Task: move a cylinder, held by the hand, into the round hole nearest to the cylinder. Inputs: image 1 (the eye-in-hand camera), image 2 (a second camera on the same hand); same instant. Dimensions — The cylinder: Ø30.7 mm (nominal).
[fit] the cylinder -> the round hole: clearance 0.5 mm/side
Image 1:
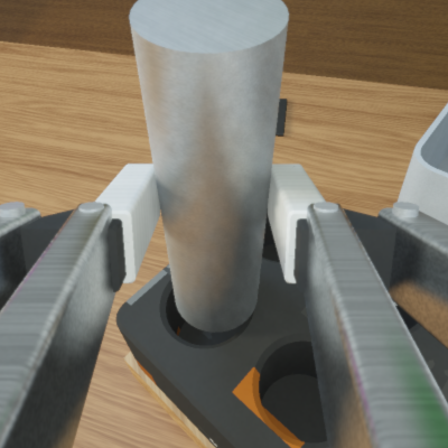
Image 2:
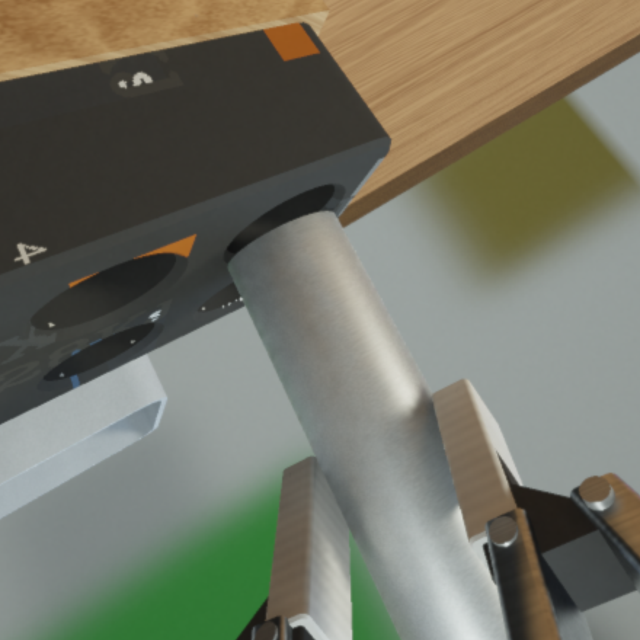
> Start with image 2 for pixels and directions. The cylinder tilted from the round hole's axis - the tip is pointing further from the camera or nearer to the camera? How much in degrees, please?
nearer, 1°
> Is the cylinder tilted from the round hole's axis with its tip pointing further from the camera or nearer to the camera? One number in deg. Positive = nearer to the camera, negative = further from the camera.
1
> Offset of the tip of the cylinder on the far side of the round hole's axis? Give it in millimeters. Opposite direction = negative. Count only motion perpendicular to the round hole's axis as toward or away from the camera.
3.1
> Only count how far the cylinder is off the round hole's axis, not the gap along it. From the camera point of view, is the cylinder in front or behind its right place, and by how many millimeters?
Behind, 3.1 mm
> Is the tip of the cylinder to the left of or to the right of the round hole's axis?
left
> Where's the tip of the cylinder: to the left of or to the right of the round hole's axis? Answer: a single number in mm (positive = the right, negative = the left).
-2.9
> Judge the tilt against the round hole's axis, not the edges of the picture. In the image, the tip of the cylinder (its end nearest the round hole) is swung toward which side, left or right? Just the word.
right
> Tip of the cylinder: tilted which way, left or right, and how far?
4° to the right
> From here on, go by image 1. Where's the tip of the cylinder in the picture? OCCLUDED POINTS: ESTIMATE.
(216, 293)
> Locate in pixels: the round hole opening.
(207, 302)
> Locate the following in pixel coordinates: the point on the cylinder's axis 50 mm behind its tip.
(214, 204)
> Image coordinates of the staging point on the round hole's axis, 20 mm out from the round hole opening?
(201, 273)
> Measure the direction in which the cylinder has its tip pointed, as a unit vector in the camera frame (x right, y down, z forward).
[0.00, 0.68, 0.73]
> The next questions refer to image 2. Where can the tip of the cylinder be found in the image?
(282, 242)
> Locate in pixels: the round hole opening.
(285, 225)
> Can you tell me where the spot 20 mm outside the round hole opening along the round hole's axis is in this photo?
(326, 293)
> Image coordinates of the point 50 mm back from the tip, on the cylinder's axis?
(377, 429)
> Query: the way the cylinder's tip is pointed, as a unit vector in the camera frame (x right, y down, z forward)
[-0.45, -0.84, 0.30]
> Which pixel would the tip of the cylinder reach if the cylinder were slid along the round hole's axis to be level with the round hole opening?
(277, 234)
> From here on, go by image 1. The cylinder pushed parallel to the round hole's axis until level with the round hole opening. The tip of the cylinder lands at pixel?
(216, 296)
